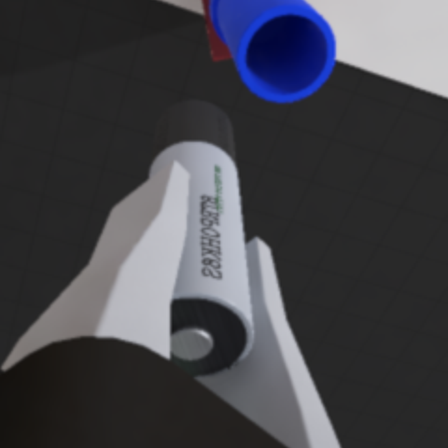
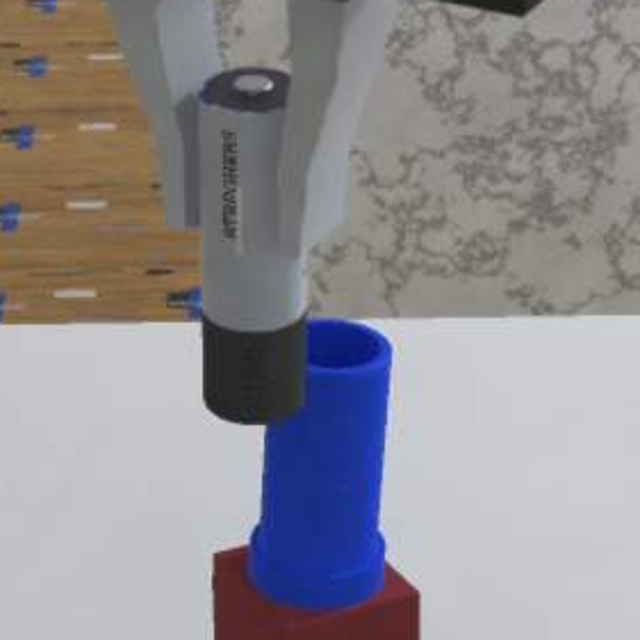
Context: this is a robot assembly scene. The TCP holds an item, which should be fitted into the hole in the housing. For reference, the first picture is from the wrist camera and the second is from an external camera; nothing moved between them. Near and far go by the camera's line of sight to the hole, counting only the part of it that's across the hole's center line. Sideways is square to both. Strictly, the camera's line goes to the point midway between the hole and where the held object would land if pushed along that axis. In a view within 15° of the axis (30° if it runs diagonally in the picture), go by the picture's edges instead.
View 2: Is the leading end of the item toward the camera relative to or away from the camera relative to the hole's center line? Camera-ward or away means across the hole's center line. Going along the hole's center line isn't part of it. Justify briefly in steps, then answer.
View 2: tip at (254, 398), hole at (331, 345)
View 1: tip at (194, 134), hole at (286, 55)
Let g be the gap along the axis, d the offset away from view 2's camera, and s the offset to the right in view 2
s ≈ -15.4 mm
In view 2 it looks -11.9 mm out along the axis: 0.89 g + 0.45 d + 0.01 s = -11.9
In view 1 it looks -32.2 mm across the axis (right is positive): 0.84 d + 0.55 s = -32.2
Solving: g = 1.1 mm, d = -28.3 mm
=> Toward

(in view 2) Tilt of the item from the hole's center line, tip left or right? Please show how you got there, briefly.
Tip at (254, 398)
50 mm back along its center line: (253, 182)
If it were straight, that would be at (266, 173)
The difference has a component of 12.0 px left
At about 5.11 px/mm, that's 12.0 / 5.11 = 2.3 mm
Its back end leans asin(2.3 / 50) = 3° that way, so its tip points right
=> Right

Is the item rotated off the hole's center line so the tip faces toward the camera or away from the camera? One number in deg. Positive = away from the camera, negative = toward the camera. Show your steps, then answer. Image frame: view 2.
Tip at (254, 398)
50 mm back along its center line: (253, 182)
If it were straight, that would be at (266, 173)
The difference has a component of 8.4 px toward the camera
At about 2.03 px/mm, that's 8.4 / 2.03 = 4.1 mm
Its back end leans asin(4.1 / 50) = 5° that way, so its tip points away from the camera
=> 5
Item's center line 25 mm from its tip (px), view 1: (193, 185)
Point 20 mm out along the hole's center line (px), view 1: (305, 82)
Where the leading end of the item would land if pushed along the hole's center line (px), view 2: (254, 403)
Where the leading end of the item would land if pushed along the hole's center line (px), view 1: (193, 132)

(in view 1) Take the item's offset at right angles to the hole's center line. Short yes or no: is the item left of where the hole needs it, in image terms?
Yes

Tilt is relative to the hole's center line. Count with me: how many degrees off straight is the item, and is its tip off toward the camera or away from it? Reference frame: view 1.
2 degrees, toward the camera.
